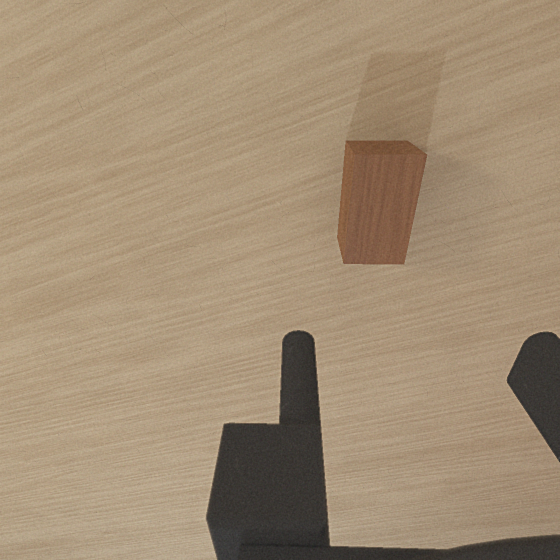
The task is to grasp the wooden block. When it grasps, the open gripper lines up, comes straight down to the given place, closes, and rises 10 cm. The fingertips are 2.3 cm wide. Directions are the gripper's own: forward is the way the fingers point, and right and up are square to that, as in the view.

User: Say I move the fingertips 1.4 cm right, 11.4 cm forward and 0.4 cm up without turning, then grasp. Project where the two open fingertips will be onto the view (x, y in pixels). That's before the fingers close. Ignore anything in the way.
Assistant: [328, 210] and [435, 209]

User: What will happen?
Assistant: It's held firmly, and lifts cleanly.

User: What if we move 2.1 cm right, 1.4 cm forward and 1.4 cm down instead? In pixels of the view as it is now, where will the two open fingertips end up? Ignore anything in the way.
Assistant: [369, 358] and [540, 359]

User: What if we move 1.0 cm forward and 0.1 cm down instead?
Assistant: [312, 340] and [497, 341]
